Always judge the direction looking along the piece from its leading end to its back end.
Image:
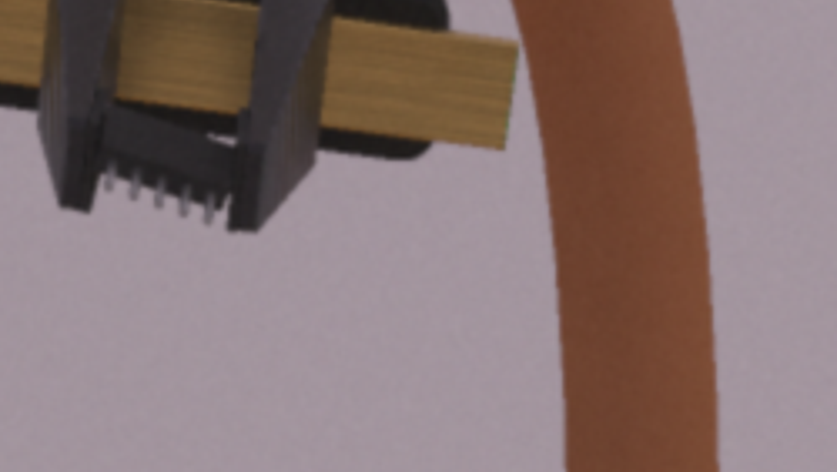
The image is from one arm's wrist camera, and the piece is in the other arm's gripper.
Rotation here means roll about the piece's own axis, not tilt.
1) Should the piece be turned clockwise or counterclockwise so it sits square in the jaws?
counterclockwise
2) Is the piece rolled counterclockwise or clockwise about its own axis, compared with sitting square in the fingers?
clockwise
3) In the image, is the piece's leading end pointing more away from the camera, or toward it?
toward
